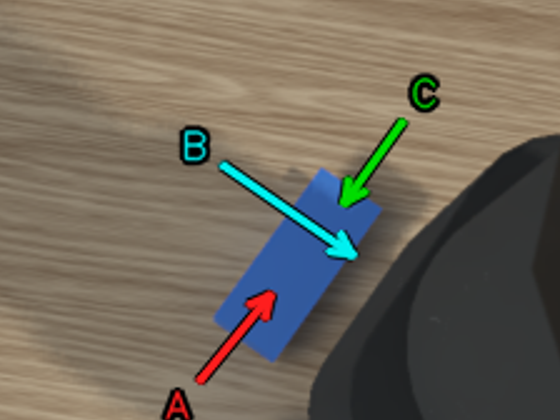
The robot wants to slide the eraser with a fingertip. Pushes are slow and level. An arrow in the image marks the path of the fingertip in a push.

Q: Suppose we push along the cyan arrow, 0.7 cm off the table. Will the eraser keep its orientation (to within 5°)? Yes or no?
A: No
